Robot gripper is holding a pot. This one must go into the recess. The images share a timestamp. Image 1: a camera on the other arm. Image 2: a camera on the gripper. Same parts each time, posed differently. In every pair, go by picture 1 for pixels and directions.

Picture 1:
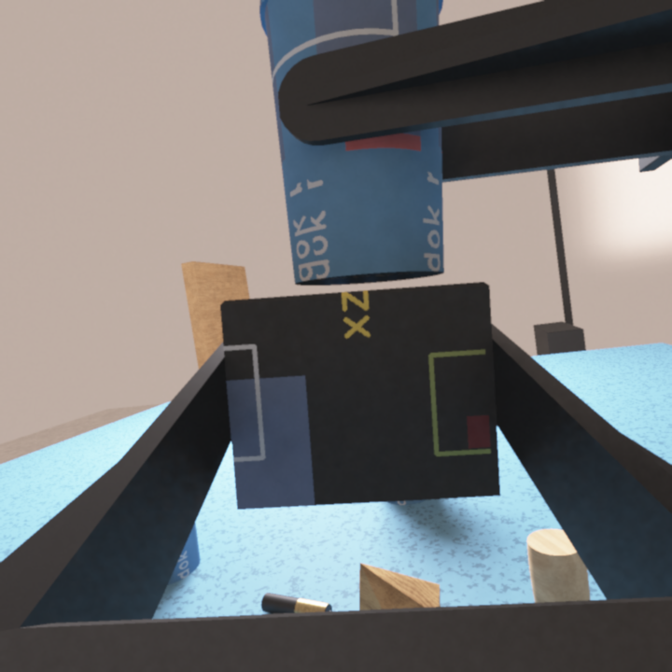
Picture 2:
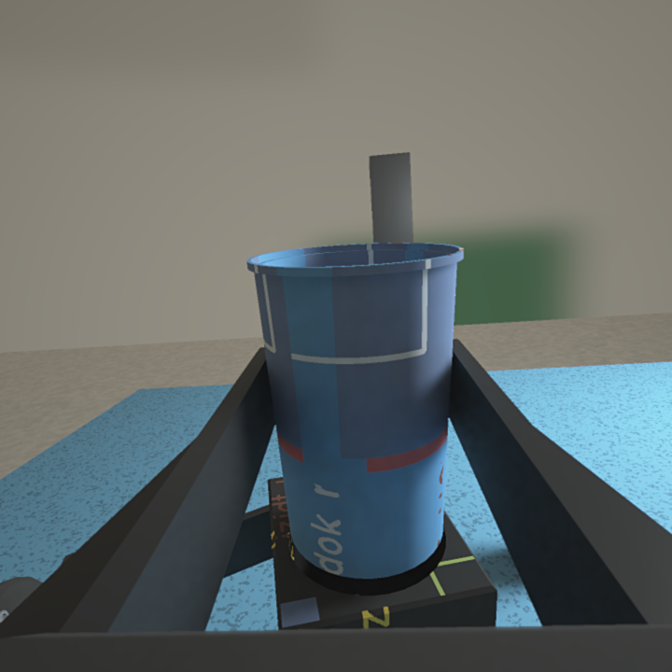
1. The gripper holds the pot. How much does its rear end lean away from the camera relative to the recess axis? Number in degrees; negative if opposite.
0.0
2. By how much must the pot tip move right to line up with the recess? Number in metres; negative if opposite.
0.0000
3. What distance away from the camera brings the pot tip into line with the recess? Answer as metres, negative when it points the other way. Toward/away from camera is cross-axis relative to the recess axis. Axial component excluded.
0.0000
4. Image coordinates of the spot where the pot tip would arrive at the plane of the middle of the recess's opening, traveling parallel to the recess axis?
(369, 293)
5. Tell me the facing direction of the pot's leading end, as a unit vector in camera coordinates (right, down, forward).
[0.07, 1.00, 0.05]
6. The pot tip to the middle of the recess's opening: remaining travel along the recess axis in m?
0.0047 m

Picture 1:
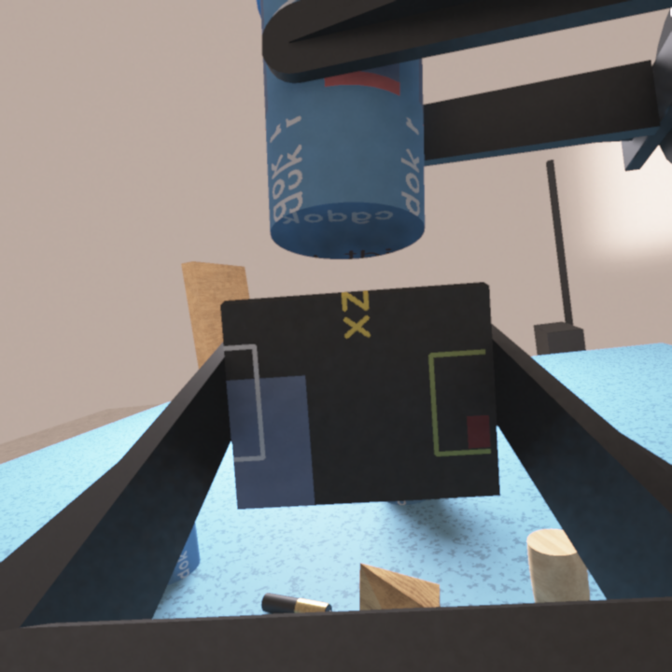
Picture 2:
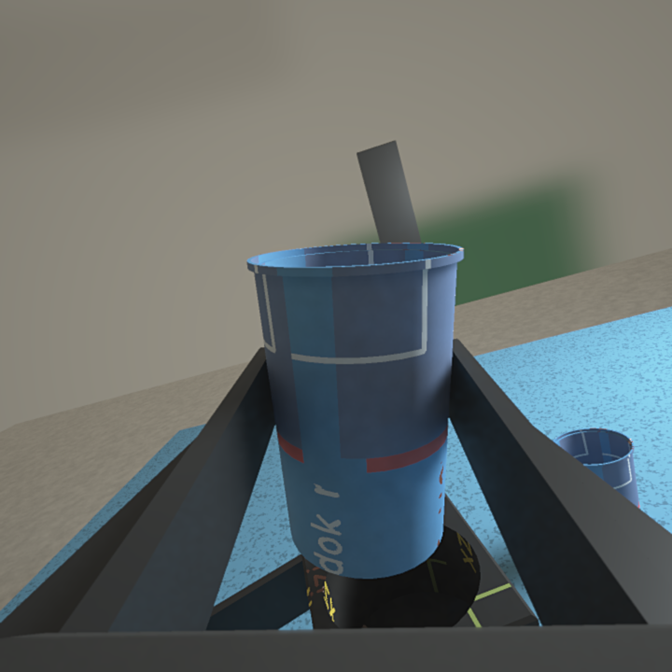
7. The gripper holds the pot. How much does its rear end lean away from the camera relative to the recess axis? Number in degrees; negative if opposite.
11.9
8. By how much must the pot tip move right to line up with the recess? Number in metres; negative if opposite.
0.0058
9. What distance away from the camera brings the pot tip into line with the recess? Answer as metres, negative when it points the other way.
0.0052
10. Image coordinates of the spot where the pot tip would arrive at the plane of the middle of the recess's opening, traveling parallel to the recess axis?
(351, 294)
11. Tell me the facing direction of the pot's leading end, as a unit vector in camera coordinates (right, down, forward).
[0.02, 0.99, -0.15]
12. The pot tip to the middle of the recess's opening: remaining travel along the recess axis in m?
0.0184 m

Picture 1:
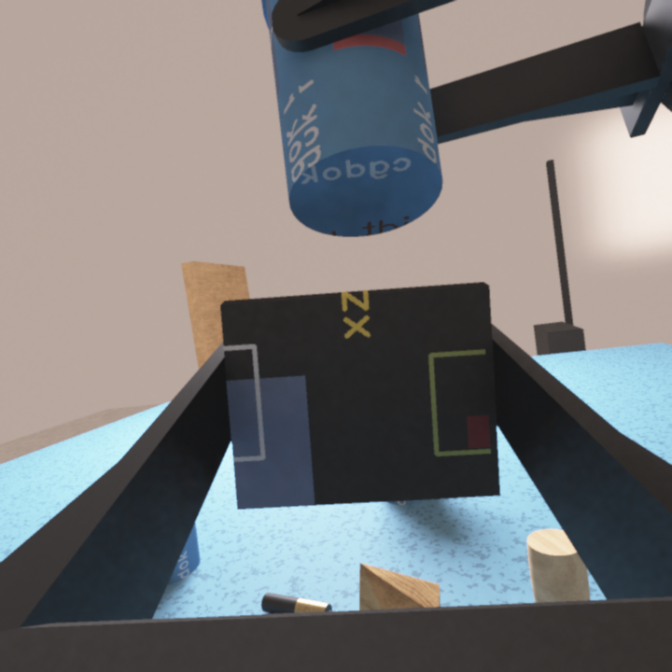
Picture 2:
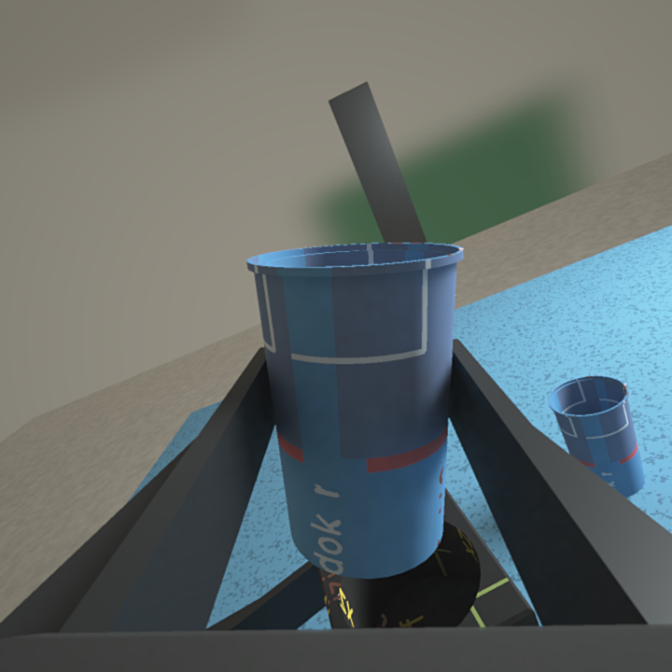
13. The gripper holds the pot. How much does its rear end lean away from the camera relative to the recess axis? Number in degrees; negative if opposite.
20.0
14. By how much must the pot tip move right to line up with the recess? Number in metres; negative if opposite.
-0.0007
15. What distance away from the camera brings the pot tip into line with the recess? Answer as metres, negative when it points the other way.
0.0041
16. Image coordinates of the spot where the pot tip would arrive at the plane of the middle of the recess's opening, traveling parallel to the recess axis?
(371, 293)
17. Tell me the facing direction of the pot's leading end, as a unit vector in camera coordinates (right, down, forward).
[0.09, 0.95, -0.29]
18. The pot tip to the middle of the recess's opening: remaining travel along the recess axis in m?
0.0295 m

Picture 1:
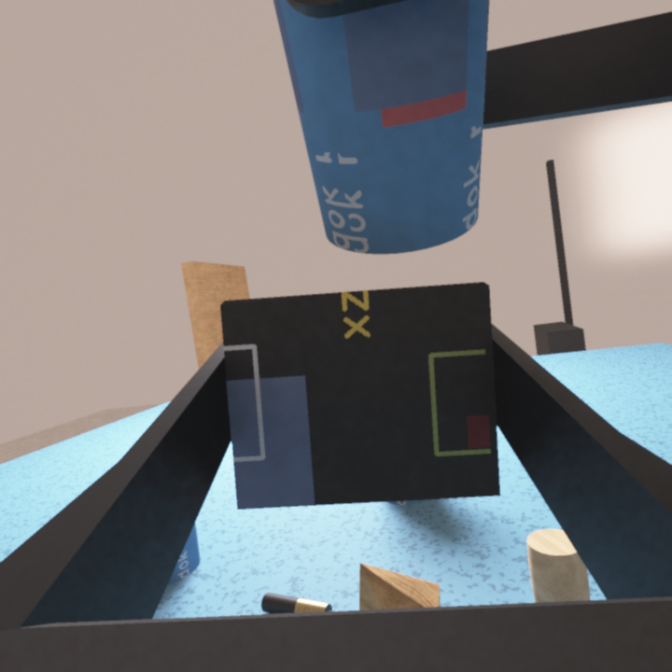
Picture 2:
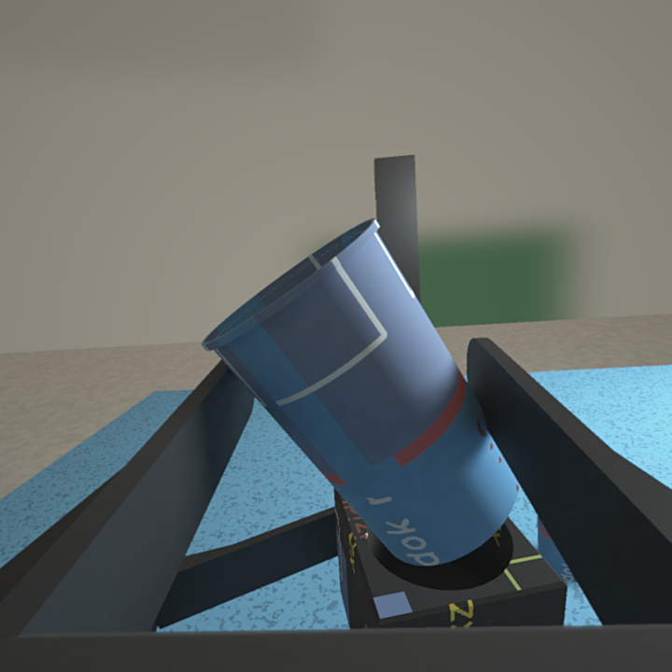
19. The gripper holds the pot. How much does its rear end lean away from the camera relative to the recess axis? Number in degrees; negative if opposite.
-31.5
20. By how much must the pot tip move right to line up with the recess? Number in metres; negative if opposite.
-0.0110
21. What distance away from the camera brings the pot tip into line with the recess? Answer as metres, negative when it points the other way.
0.0009
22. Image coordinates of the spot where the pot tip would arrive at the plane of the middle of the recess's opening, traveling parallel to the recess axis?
(403, 290)
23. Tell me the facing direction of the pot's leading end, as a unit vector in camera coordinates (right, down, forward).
[0.16, 0.81, 0.56]
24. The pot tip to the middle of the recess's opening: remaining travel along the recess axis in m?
0.0222 m

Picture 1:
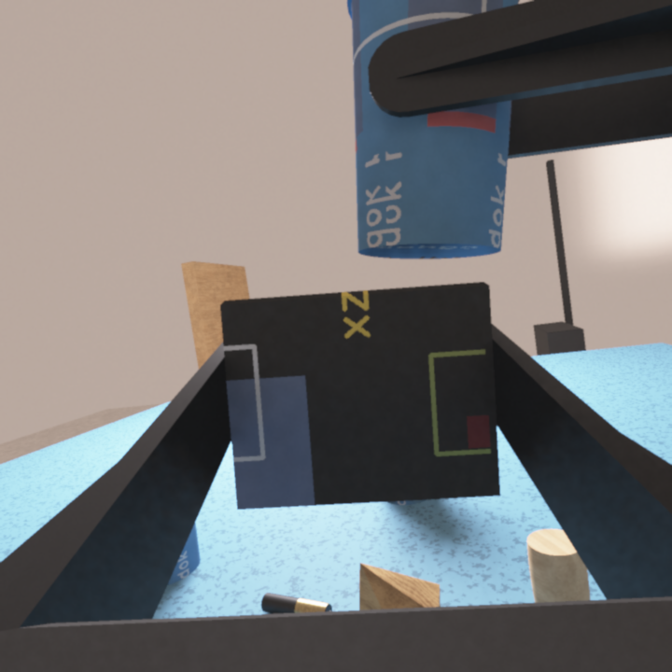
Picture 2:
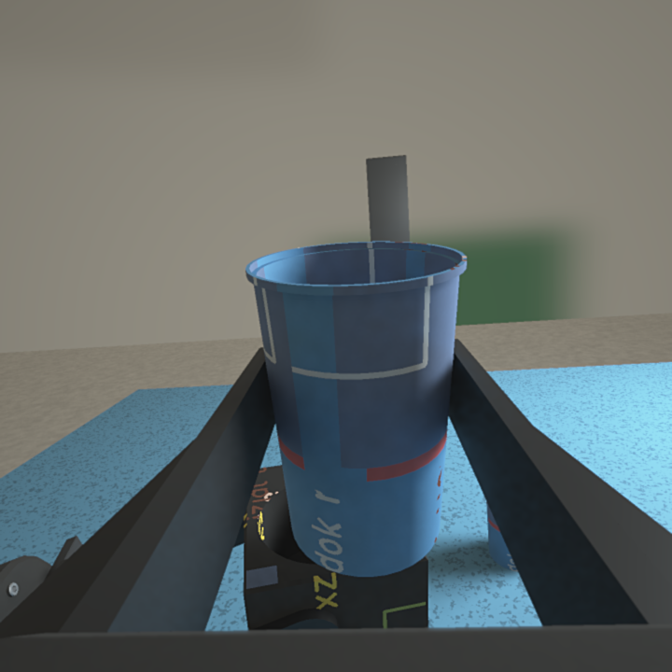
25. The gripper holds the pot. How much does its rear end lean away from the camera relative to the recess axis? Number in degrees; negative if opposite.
-0.3
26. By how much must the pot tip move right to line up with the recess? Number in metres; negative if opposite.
-0.0200
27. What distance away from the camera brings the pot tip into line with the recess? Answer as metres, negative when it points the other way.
-0.0127
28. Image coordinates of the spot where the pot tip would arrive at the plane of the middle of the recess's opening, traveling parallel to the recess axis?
(429, 290)
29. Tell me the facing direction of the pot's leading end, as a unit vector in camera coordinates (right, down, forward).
[-0.01, 1.00, 0.07]
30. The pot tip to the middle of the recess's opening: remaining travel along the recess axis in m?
0.0130 m
